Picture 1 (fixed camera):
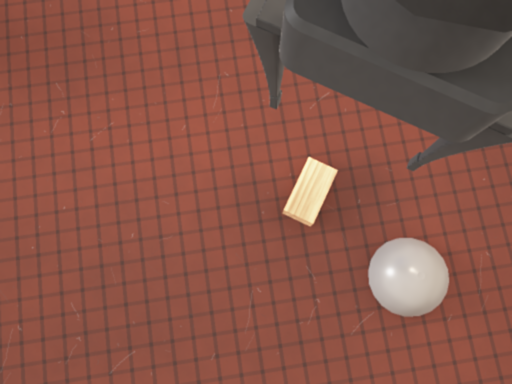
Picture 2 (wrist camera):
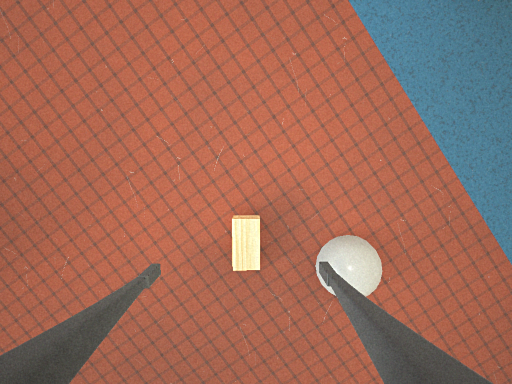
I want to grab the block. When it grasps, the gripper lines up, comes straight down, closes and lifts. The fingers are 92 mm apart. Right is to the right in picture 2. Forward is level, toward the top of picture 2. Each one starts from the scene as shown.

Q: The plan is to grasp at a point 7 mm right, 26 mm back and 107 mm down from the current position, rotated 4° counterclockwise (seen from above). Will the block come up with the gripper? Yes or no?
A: Yes

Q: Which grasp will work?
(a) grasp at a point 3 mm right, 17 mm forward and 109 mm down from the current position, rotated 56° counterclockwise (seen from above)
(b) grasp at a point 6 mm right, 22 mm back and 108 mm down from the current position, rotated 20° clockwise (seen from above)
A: (b)

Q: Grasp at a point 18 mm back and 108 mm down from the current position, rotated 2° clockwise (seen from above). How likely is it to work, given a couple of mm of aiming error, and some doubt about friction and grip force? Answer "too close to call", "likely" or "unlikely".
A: likely

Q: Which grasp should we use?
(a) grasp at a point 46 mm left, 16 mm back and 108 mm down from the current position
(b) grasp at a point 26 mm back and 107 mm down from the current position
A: (b)

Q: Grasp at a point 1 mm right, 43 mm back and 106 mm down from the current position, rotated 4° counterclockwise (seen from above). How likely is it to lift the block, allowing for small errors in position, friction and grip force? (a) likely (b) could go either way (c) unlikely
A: a

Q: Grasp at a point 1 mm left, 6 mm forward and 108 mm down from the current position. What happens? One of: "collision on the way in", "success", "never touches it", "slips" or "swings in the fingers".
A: success
